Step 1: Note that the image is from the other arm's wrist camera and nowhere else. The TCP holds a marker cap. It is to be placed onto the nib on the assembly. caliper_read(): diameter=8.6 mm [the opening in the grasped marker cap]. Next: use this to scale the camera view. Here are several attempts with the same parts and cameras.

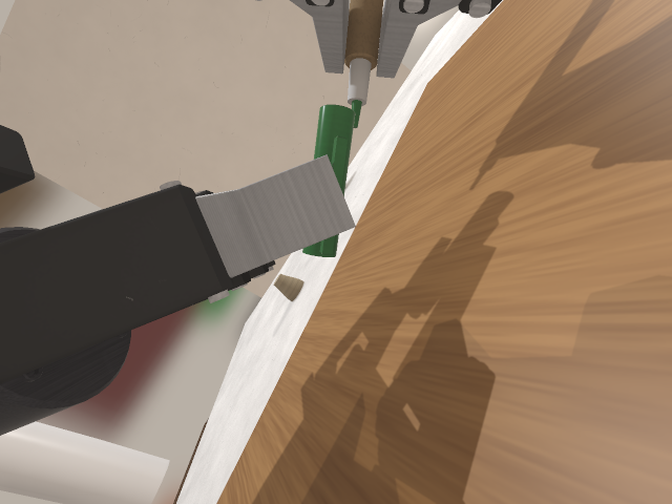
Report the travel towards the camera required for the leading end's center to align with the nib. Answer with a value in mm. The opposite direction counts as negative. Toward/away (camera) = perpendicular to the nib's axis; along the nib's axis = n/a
-16.0
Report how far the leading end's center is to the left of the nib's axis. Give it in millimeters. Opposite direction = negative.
+6.0

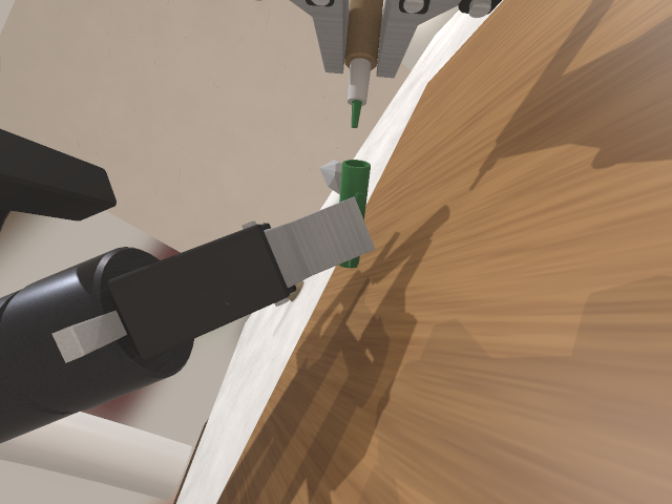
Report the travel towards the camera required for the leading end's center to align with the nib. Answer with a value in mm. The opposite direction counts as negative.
+5.4
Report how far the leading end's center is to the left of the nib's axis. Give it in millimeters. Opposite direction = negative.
-2.0

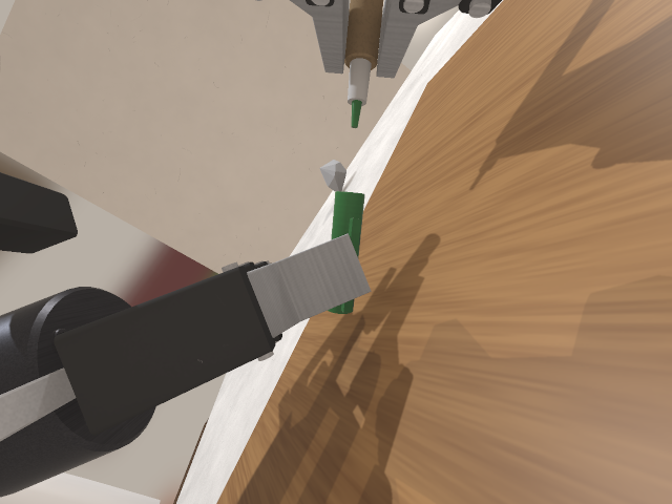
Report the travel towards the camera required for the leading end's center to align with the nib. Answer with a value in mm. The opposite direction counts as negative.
+1.7
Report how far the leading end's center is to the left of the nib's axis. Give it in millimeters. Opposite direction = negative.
-0.7

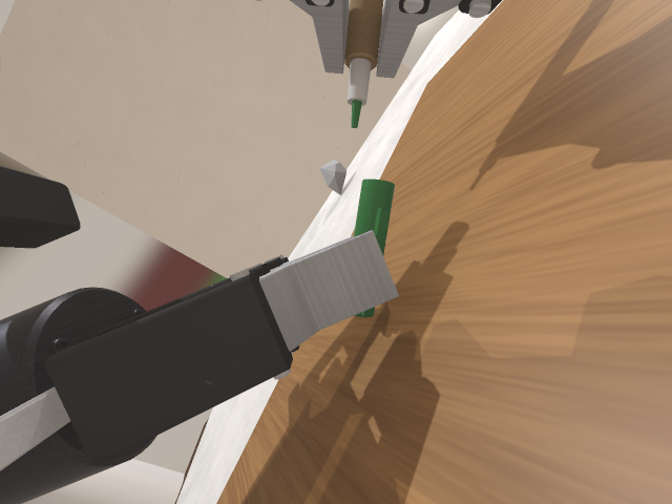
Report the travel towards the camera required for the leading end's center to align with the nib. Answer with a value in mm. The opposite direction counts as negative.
-8.2
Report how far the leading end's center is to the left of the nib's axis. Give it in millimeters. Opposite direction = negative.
-10.1

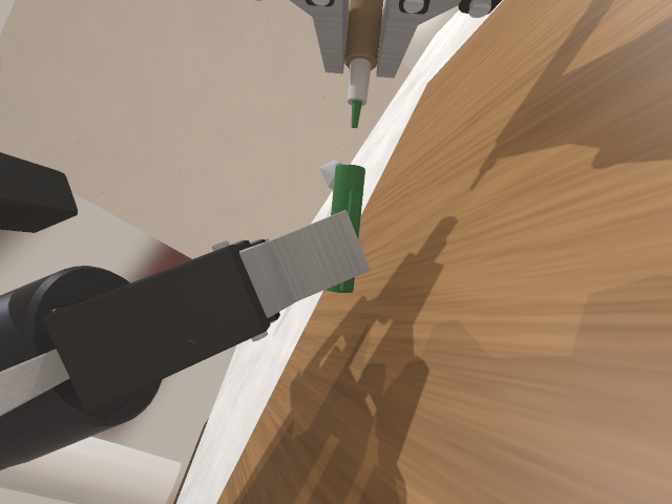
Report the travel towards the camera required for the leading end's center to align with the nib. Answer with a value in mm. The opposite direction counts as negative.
0.0
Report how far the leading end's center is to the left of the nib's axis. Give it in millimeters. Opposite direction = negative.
0.0

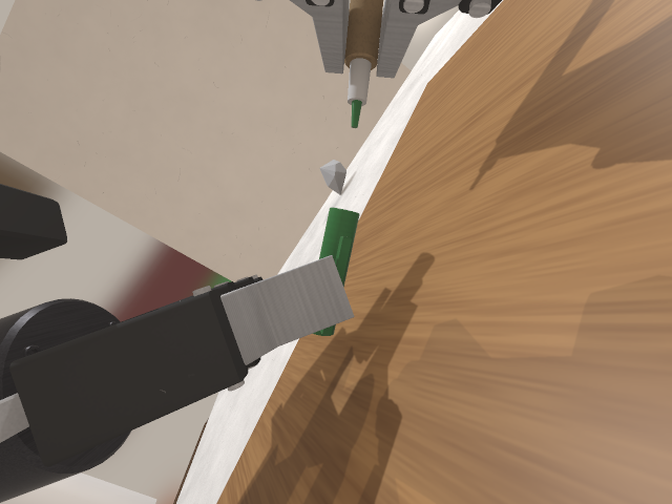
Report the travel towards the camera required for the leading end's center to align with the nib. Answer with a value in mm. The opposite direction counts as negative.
-2.1
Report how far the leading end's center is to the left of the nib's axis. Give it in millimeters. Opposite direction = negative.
+0.5

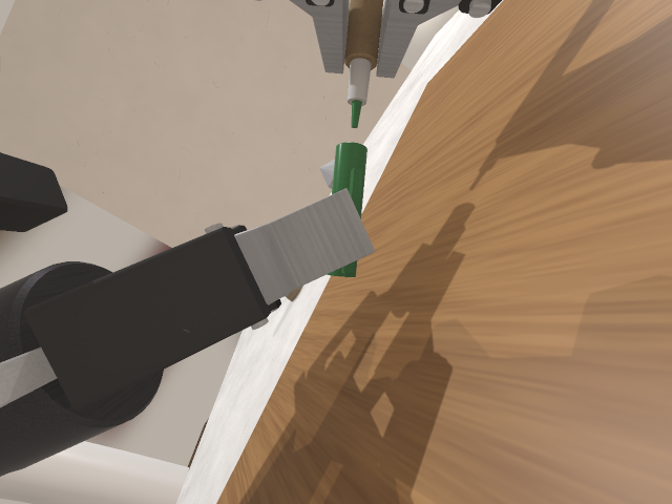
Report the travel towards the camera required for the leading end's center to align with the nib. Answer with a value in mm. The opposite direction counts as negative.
-3.5
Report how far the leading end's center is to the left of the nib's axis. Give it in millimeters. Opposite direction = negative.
+0.2

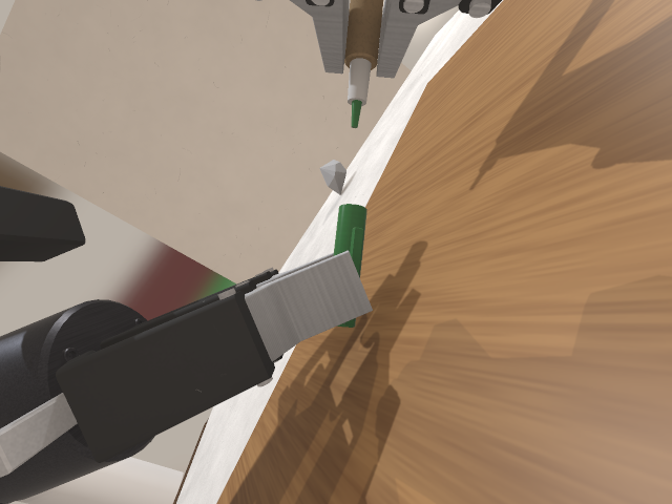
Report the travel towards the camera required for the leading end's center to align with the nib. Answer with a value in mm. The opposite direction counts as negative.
+7.4
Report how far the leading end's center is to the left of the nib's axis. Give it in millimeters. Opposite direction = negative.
-2.4
